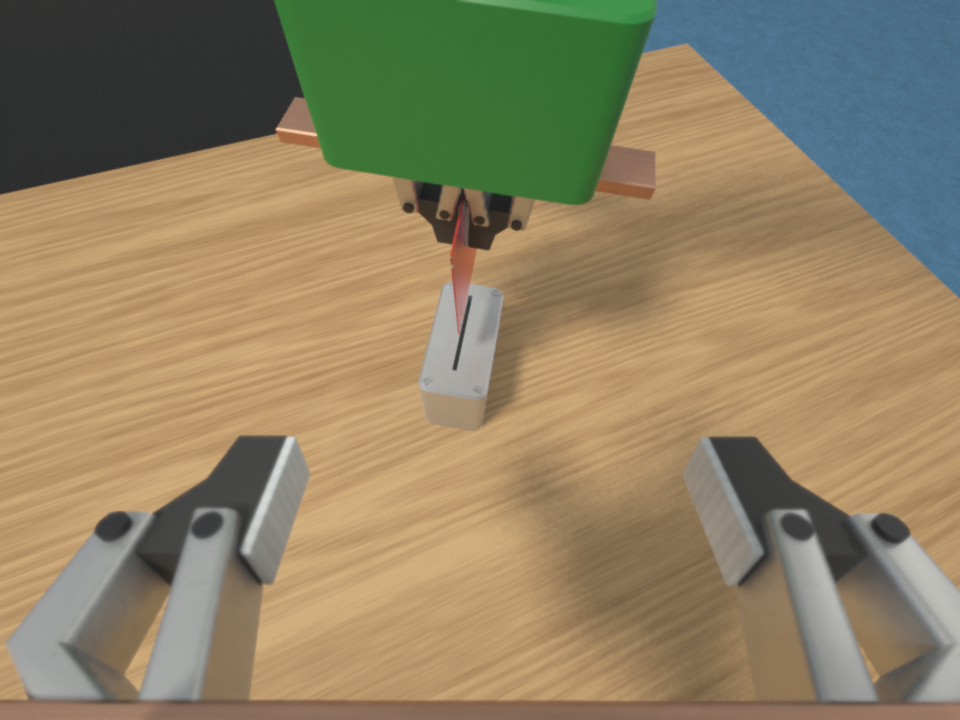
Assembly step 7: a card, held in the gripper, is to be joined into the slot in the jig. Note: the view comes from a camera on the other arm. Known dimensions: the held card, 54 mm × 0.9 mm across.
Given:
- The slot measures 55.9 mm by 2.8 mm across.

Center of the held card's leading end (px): (467,291)
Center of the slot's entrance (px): (462,331)
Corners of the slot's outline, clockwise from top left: (468,295), (472,295), (456,370), (452,370)
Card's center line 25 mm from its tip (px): (466,270)
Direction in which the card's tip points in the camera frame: [-0.01, 0.29, 0.96]
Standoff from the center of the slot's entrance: 31.6 mm

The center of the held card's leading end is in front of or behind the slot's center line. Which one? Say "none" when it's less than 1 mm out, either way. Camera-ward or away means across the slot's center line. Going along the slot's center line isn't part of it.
Behind

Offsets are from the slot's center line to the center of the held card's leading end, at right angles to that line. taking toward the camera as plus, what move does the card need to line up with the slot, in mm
+8.1 mm

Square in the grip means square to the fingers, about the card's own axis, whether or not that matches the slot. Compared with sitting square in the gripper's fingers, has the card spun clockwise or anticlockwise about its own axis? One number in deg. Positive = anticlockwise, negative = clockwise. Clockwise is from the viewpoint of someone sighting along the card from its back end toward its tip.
0

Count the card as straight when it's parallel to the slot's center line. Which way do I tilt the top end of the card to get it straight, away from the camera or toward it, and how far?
Away from the camera, 10 degrees

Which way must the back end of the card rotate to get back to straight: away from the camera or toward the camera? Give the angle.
Away from the camera, 10°

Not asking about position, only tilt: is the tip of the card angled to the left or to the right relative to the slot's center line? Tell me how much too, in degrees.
2° right
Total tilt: 11°
